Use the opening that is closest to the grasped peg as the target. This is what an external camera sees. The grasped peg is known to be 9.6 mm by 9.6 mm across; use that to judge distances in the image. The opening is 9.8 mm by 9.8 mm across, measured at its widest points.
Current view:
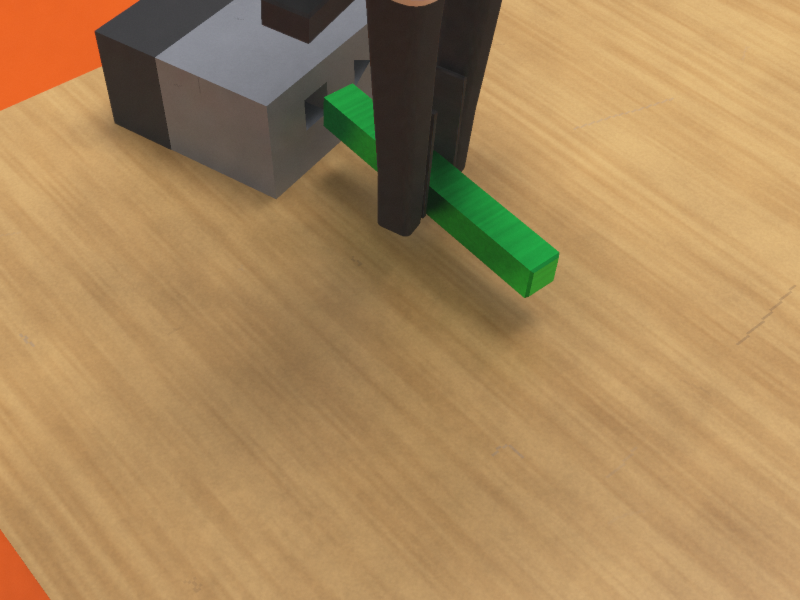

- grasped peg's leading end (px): (336, 103)
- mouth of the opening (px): (316, 106)
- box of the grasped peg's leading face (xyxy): [323, 85, 348, 121]
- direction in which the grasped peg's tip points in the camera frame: [-0.65, -0.60, 0.47]
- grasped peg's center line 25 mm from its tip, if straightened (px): (415, 136)
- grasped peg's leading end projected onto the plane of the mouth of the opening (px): (317, 95)
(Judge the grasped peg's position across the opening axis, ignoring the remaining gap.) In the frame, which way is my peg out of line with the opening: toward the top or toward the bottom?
top
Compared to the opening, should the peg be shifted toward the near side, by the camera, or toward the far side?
Toward the far side, 1.6 mm.
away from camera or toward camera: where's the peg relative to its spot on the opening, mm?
toward camera, 1.6 mm
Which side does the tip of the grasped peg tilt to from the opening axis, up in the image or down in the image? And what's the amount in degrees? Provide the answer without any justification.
14° up
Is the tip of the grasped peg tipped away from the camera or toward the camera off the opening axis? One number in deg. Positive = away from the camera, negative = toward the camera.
8
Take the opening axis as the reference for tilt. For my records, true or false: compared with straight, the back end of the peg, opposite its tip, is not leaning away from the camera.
True
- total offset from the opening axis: 3.2 mm
